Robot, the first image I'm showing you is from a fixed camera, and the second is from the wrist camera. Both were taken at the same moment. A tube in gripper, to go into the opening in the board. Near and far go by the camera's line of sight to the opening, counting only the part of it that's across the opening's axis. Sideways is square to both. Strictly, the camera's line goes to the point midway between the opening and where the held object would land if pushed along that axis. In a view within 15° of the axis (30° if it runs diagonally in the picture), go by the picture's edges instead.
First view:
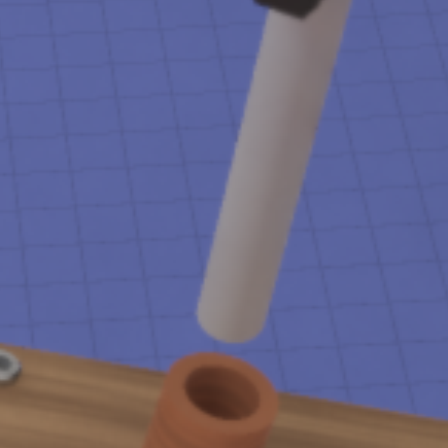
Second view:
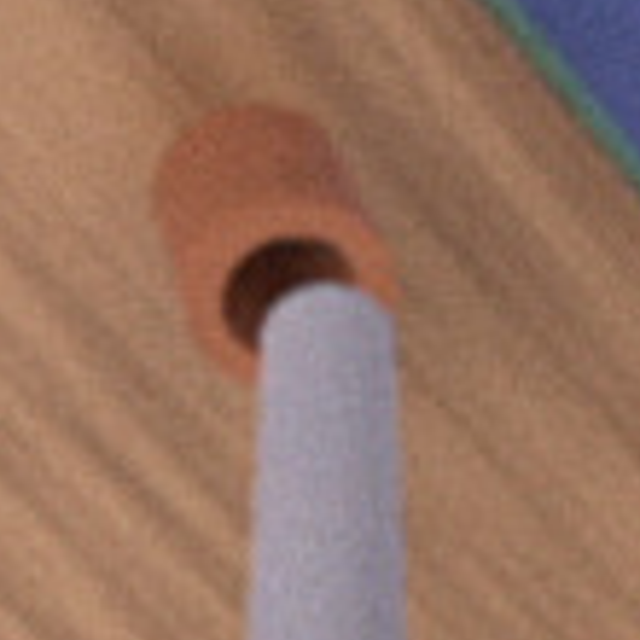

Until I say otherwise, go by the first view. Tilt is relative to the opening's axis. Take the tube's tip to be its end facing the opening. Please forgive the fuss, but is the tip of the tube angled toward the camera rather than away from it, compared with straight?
No
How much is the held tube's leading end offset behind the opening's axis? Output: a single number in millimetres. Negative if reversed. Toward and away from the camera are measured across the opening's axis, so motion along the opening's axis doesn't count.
+1.2
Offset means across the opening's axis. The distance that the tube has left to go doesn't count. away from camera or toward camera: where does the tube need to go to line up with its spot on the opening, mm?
toward camera, 1.2 mm
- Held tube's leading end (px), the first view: (230, 316)
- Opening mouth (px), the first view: (222, 392)
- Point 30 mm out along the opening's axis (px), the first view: (293, 192)
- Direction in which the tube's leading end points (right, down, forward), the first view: [-0.10, 0.58, 0.81]
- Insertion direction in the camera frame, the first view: [-0.21, 0.69, 0.69]
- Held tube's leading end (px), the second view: (327, 342)
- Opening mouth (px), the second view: (290, 298)
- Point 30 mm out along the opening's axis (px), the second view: (393, 562)
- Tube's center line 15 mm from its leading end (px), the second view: (326, 483)
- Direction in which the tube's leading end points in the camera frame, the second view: [0.07, -0.33, 0.94]
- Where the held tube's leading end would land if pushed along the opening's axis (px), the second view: (296, 265)
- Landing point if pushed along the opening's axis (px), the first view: (208, 380)
